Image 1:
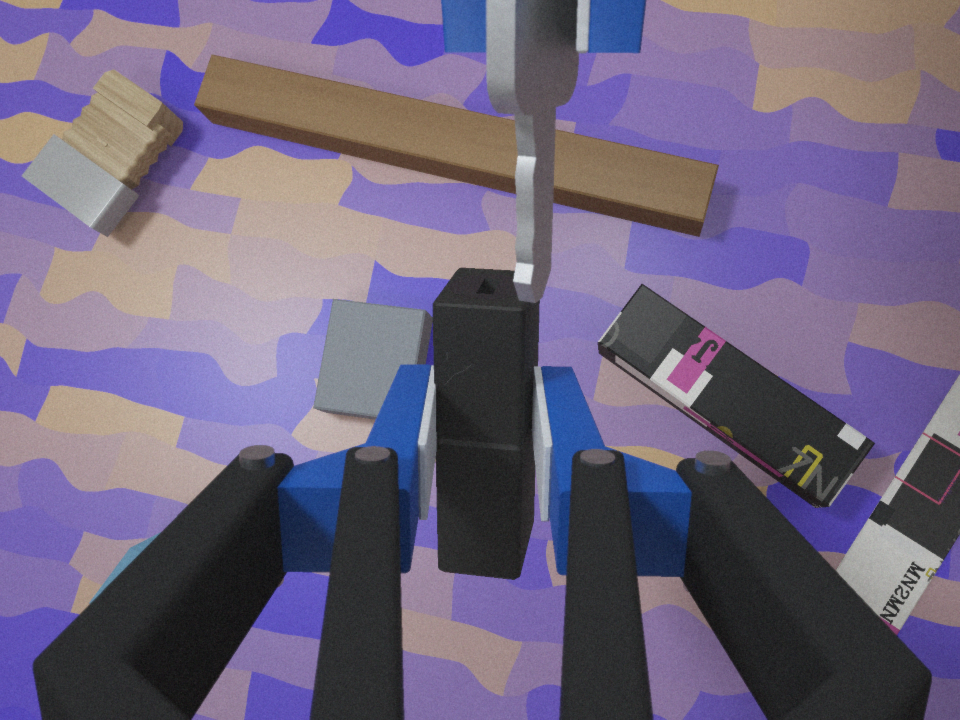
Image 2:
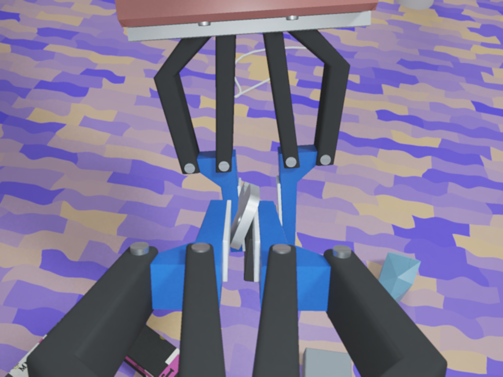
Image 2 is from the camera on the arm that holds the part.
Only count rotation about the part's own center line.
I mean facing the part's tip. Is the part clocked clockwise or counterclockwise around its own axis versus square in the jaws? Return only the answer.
Counterclockwise
